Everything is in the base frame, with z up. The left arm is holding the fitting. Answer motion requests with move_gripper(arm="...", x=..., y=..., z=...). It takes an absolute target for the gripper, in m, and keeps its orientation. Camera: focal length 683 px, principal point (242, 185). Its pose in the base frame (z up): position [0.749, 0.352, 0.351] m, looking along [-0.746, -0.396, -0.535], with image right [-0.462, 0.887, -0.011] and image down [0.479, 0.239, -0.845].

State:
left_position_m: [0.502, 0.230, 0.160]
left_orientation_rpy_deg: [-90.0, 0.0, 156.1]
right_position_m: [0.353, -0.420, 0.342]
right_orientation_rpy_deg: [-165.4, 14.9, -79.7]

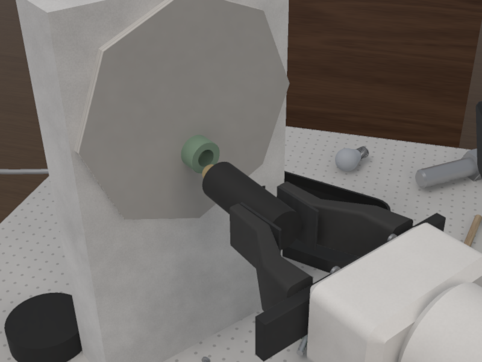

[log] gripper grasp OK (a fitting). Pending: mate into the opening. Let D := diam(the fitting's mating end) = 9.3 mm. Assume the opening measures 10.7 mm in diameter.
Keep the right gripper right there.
move_gripper(arm="right", x=0.353, y=-0.420, z=0.342)

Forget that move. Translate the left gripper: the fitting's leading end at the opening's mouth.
move_gripper(arm="left", x=0.484, y=0.218, z=0.156)
